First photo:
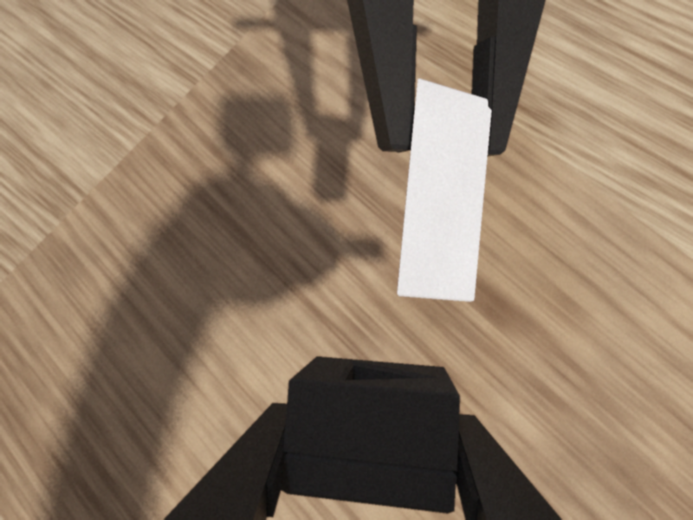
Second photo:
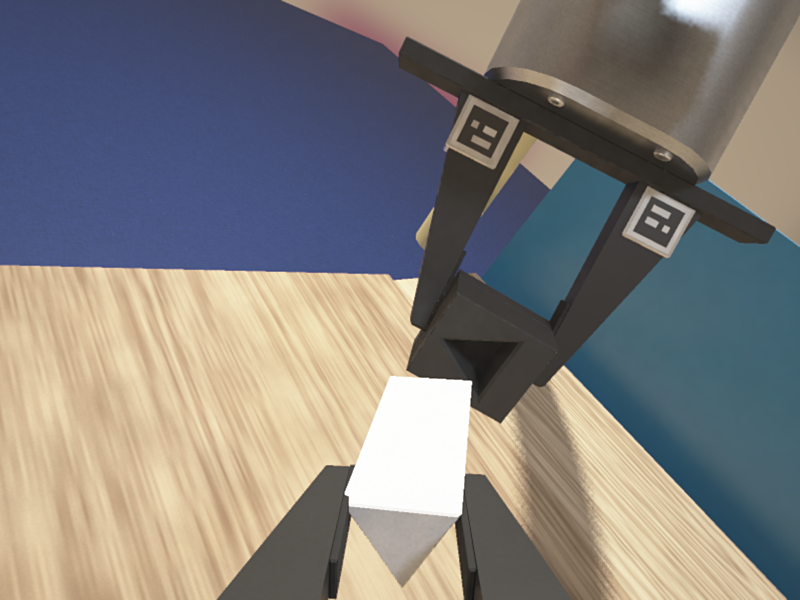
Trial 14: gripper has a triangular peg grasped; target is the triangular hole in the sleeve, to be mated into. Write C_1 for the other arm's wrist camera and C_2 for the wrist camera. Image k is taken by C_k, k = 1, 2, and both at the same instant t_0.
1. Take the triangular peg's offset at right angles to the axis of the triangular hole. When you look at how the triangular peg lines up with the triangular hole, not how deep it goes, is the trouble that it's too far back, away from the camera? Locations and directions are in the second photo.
Yes
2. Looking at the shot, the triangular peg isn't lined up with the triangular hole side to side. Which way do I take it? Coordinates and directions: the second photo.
Right
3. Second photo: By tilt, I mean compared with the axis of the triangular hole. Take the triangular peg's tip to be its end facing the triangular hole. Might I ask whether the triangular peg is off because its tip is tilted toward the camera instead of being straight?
No
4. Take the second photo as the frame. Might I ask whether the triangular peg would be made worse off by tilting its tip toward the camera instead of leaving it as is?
No
